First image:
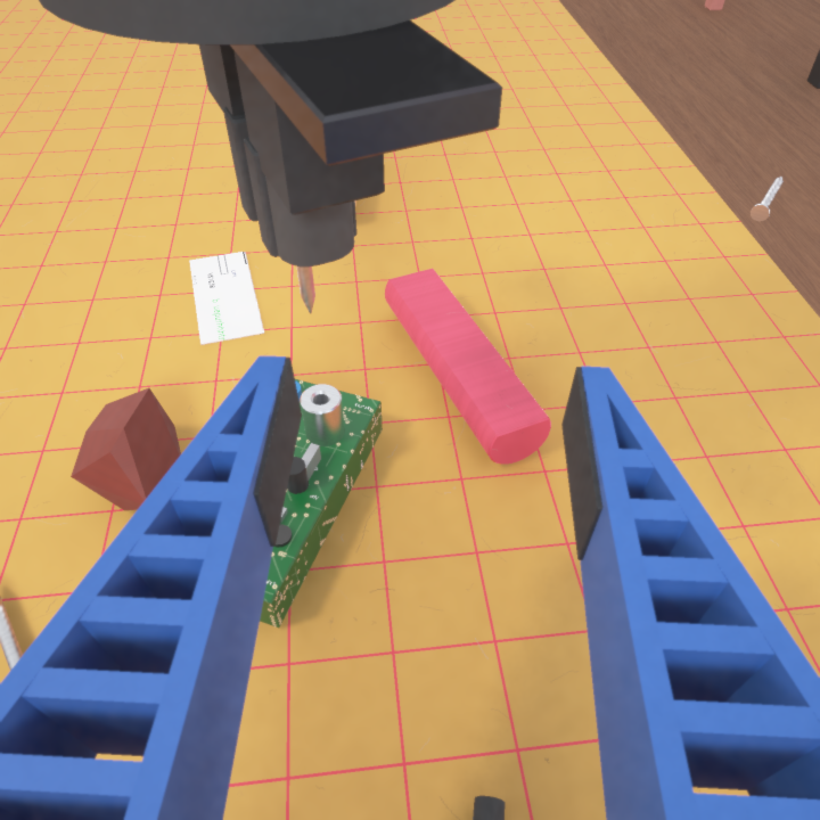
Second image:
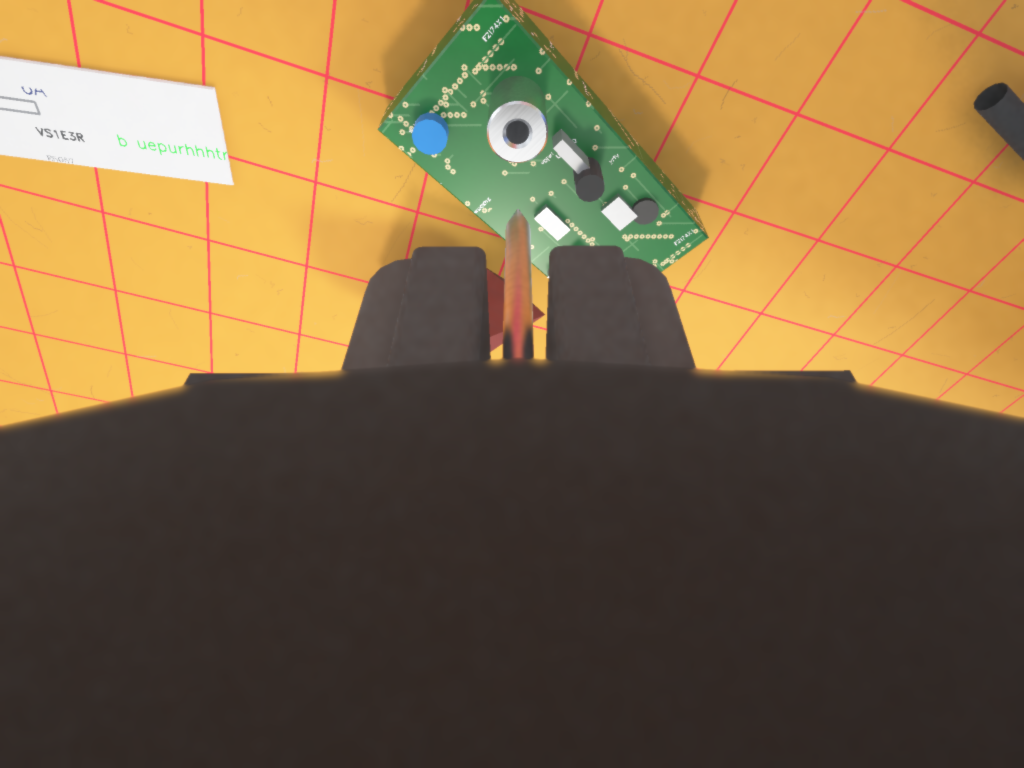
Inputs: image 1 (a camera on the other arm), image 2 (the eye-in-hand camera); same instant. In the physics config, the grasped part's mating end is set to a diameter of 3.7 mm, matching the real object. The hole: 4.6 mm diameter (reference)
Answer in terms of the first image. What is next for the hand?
It's lined up and straight, so slide it straight in.
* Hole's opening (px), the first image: [320, 397]
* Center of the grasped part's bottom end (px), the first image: [310, 313]
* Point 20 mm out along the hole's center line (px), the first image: [313, 345]
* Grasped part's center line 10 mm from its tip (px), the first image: [306, 280]
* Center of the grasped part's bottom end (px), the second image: [517, 210]
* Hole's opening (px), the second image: [517, 133]
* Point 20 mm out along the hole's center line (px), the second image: [517, 180]
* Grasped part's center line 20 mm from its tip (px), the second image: [518, 284]
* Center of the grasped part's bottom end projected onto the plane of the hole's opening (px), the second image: [517, 131]
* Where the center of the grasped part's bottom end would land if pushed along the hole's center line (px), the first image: [321, 397]
